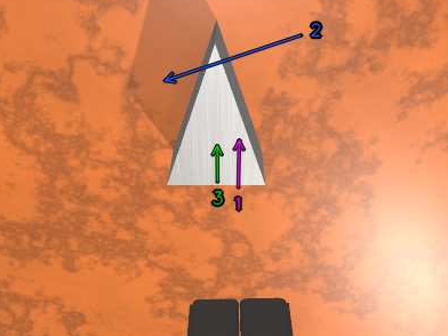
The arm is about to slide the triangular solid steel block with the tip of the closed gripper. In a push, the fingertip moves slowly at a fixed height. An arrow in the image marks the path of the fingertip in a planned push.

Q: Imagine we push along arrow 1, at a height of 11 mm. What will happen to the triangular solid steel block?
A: It slides, and turns counterclockwise by about 10° (seen from above).
